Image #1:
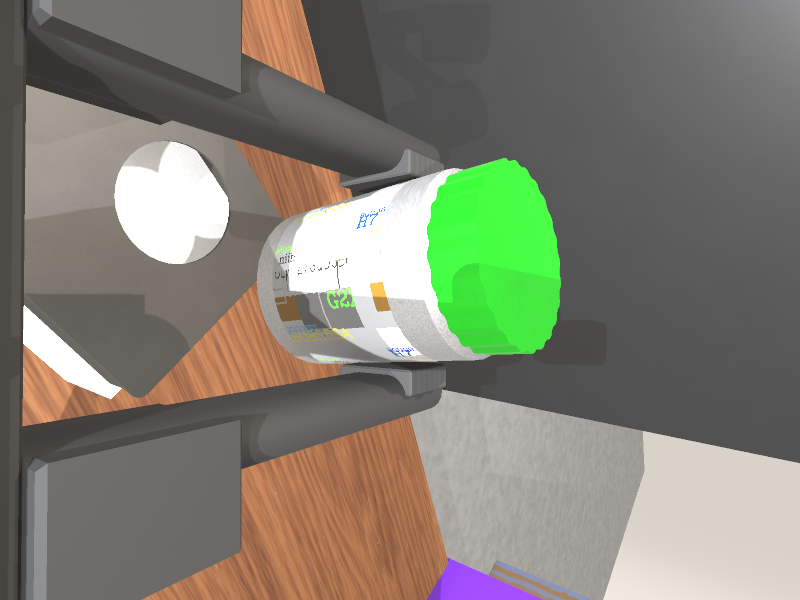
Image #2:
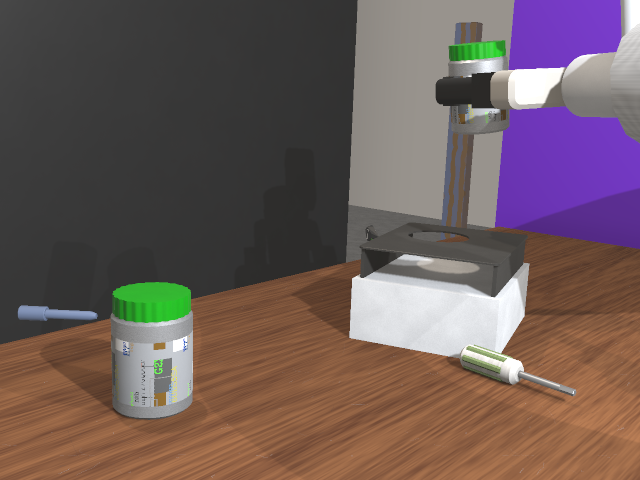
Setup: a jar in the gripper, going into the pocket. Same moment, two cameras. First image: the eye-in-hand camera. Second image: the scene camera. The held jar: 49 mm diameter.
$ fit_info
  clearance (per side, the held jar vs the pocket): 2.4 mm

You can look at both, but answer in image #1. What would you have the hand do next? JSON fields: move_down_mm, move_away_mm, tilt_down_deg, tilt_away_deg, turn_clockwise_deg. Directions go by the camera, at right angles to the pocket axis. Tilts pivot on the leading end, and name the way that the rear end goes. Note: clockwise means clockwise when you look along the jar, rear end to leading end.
{"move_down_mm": -32.1, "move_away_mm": 6.5, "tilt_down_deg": 9, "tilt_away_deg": 0, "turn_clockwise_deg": 0}
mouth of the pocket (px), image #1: [178, 203]
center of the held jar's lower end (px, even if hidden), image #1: [315, 288]
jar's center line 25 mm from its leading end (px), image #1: [373, 279]
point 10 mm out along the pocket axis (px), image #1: [190, 202]
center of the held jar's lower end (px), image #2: [480, 130]
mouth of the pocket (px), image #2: [438, 236]
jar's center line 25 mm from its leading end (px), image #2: [479, 100]
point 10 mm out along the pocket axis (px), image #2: [439, 224]
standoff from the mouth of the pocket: 93 mm
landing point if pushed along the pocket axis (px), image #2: [472, 235]
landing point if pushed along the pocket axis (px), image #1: [168, 276]

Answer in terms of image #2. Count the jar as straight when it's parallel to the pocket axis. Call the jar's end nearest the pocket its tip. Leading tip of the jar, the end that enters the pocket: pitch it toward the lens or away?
Toward the lens

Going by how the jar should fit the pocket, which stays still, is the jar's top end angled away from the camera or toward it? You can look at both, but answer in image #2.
The top end is angled 6 degrees toward the camera.
